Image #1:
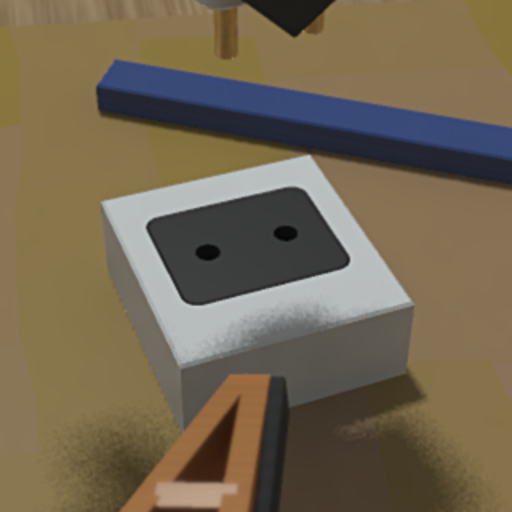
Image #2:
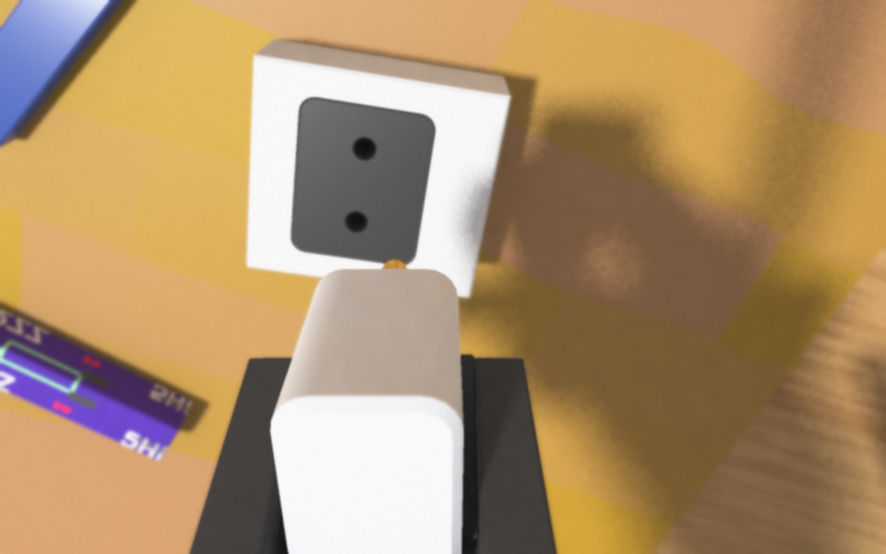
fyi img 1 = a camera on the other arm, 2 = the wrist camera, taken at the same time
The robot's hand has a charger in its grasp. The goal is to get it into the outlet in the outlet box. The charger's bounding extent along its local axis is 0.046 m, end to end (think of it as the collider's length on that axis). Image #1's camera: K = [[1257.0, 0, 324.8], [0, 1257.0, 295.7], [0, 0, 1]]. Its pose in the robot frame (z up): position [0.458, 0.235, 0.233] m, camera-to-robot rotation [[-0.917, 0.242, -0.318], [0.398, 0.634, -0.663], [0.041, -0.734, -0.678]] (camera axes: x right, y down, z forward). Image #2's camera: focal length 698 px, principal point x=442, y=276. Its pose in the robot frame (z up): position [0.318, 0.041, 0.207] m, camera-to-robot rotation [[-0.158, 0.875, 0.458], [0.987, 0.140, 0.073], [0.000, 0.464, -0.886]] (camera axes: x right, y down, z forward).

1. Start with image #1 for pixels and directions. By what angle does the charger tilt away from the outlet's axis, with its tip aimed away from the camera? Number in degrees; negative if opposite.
0
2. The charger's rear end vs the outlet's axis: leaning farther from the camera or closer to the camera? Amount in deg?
0°
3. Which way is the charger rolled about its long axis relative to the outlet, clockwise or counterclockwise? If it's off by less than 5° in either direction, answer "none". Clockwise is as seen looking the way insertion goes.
counterclockwise
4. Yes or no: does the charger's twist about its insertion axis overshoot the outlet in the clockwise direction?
No
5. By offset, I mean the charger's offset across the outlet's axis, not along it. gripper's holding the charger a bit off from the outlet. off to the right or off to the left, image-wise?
to the right
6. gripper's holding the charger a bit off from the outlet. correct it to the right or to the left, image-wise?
to the left
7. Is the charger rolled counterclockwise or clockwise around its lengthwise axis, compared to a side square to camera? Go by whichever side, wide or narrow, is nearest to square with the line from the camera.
counterclockwise
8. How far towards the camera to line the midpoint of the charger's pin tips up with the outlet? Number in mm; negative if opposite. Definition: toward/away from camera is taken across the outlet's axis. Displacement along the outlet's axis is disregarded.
-11.6
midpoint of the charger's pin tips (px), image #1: x=270, y=42
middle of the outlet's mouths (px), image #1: x=247, y=242
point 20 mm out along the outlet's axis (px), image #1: x=247, y=172
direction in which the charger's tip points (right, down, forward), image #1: [-0.04, 0.73, 0.68]
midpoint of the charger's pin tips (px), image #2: x=396, y=320
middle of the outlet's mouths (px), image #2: x=360, y=186
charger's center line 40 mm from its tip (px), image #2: x=376, y=497
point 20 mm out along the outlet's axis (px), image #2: x=350, y=218
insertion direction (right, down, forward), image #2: [0.00, -0.46, 0.89]
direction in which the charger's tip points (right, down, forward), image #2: [0.00, -0.46, 0.89]
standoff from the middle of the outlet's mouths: 59.6 mm
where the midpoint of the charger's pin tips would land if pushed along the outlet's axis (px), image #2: x=411, y=193
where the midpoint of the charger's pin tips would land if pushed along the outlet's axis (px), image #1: x=267, y=276
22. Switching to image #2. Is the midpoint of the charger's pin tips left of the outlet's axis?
no
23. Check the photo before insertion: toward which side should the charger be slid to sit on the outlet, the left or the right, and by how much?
The left, 12.4 mm
